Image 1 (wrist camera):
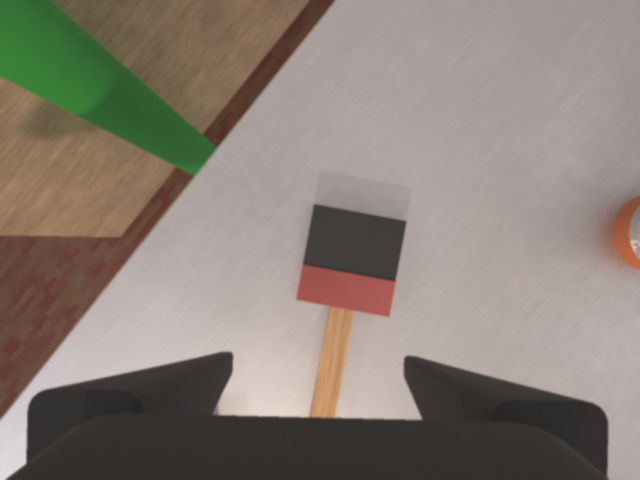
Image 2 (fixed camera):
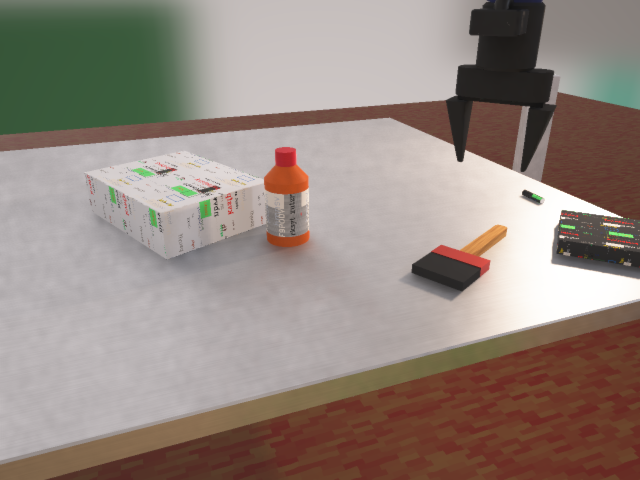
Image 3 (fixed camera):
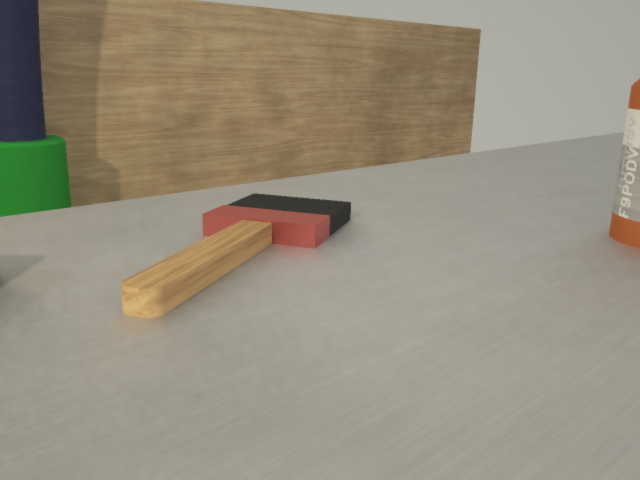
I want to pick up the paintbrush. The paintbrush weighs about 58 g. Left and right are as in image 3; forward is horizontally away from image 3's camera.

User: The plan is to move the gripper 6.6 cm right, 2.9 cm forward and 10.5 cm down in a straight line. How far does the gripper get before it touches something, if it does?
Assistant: All the way
